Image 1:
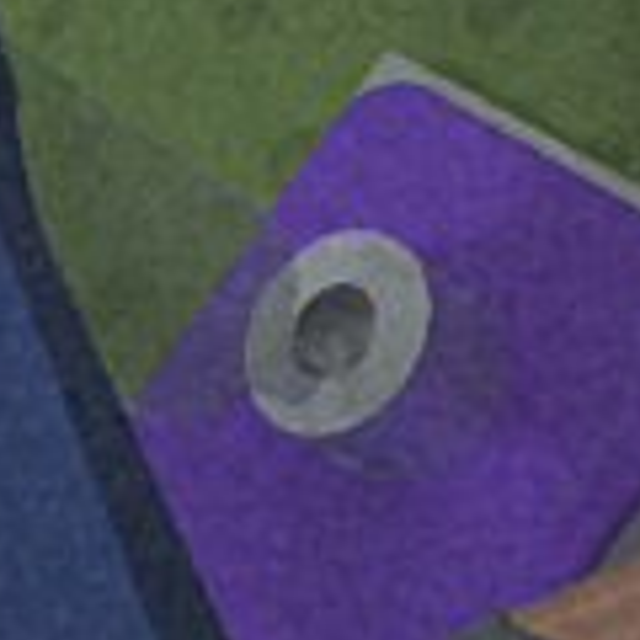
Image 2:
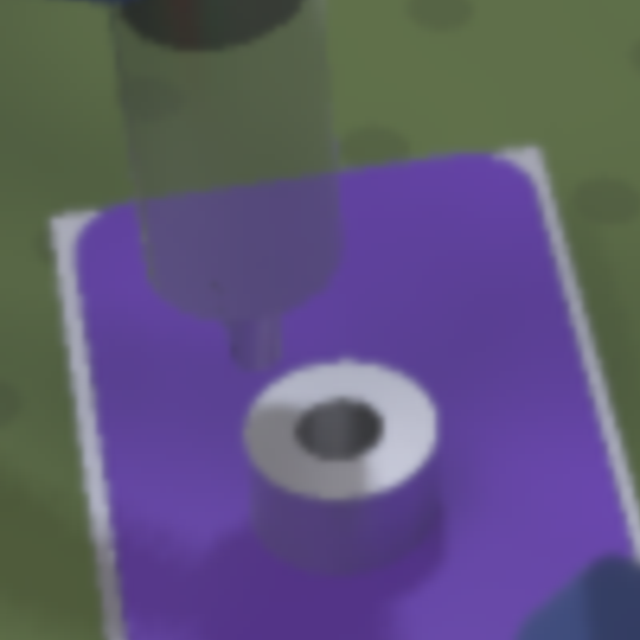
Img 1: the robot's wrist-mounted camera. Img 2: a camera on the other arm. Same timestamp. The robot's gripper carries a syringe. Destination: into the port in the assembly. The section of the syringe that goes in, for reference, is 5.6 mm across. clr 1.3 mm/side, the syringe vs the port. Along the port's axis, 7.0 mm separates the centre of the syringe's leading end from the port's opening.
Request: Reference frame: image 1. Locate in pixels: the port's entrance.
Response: (333, 330)

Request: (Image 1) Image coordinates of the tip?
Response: (297, 377)

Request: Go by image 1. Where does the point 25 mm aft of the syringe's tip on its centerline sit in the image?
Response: (79, 237)

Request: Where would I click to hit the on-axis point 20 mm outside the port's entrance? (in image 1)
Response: (166, 222)

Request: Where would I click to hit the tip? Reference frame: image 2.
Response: (256, 353)

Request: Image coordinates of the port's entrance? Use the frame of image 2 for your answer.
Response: (340, 429)

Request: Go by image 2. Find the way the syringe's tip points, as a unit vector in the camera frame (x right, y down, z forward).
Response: [0.16, 0.57, 0.80]

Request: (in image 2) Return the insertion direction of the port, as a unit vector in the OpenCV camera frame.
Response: [0.12, 0.59, 0.80]

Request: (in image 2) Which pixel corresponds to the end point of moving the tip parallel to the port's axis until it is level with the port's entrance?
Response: (260, 409)

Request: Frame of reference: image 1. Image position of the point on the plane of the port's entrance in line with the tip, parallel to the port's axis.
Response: (355, 413)

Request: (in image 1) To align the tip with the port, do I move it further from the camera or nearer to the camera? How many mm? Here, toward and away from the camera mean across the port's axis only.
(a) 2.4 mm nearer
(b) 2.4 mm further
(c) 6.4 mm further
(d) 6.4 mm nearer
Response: c

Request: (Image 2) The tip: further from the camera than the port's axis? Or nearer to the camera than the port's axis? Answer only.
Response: further
